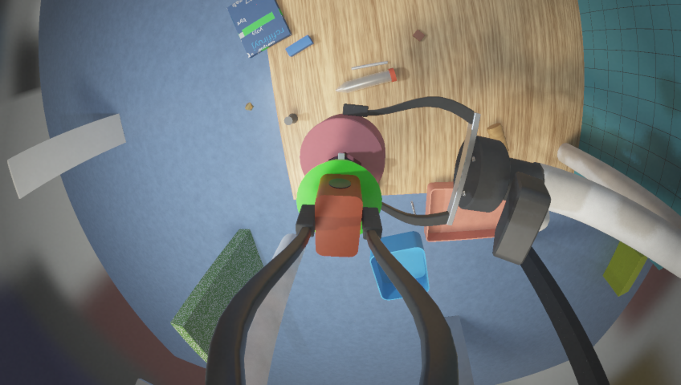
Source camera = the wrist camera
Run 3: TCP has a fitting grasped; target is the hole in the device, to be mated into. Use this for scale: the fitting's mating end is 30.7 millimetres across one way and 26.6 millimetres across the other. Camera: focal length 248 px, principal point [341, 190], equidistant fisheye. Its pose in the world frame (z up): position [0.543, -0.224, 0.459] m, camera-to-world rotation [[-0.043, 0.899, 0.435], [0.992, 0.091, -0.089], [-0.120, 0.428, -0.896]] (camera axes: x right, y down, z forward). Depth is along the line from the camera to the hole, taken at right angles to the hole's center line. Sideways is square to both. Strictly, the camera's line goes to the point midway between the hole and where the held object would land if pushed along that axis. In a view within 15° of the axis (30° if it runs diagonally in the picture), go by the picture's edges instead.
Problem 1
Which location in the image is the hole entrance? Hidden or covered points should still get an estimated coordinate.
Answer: [344, 170]
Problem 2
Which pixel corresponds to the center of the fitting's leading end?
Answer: [340, 170]
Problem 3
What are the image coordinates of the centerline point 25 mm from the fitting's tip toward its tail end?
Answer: [340, 183]
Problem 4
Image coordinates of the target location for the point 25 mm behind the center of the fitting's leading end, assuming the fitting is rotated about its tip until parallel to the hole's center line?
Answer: [334, 182]
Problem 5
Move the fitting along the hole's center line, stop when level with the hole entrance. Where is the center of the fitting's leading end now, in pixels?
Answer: [341, 169]
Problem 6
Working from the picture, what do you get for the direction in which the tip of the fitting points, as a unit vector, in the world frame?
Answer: [-0.01, -0.10, -0.99]
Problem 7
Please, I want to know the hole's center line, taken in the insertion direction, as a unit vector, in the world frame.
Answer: [0.01, 0.06, -1.00]
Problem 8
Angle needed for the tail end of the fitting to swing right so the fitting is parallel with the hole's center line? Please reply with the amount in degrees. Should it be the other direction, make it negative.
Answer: -9
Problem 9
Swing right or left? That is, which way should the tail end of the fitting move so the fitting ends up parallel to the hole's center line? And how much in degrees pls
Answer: 9 deg left
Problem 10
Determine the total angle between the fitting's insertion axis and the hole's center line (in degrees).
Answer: 10
